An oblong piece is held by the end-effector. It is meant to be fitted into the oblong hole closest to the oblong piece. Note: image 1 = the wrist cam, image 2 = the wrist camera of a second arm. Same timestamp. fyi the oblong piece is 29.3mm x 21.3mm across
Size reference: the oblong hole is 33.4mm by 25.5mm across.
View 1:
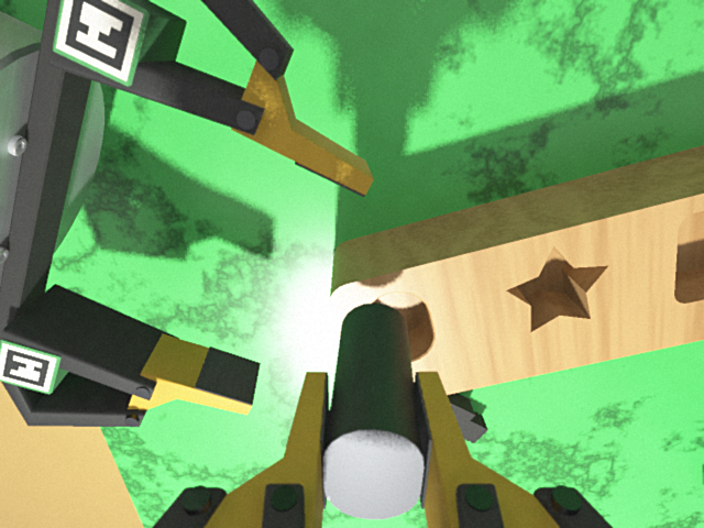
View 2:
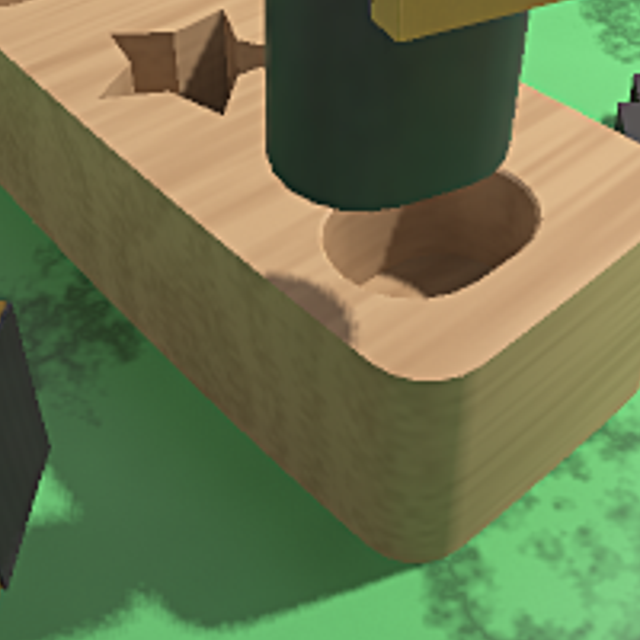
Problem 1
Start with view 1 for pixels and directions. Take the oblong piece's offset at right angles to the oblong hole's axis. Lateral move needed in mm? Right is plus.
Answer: 9.7 mm

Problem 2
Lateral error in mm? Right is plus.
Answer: -9.7 mm

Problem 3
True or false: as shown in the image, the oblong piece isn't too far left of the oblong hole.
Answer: False

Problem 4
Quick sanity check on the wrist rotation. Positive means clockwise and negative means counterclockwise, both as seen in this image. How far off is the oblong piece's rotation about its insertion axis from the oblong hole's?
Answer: 17°

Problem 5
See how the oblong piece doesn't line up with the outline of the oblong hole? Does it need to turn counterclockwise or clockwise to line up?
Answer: counterclockwise

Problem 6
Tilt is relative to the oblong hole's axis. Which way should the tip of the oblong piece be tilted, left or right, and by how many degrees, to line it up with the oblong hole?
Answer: Left, 3 degrees

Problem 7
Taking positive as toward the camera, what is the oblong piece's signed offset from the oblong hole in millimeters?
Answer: +15.1 mm
